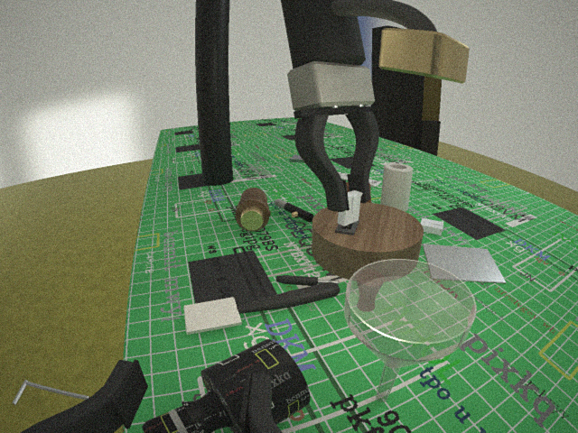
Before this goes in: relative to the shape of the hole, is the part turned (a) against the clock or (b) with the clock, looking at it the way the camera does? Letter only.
b
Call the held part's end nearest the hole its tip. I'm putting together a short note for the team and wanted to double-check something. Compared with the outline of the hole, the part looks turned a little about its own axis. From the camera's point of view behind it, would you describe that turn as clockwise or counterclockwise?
Clockwise
